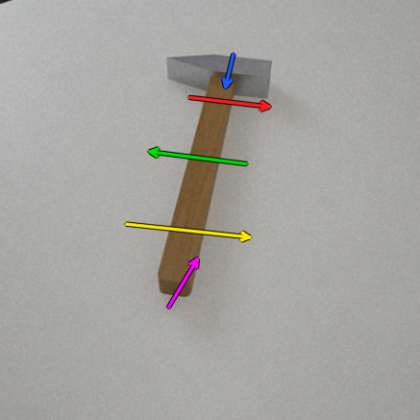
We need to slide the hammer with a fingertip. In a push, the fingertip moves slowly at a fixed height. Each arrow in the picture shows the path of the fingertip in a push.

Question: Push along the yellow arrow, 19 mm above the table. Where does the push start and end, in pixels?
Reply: From (126, 224) to (249, 237)

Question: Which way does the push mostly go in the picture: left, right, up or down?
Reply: right

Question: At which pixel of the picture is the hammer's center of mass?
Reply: (225, 85)

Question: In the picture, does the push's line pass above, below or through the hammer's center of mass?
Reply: Below it

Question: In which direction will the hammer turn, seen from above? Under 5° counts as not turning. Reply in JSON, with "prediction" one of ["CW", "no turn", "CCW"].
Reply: {"prediction": "CCW"}
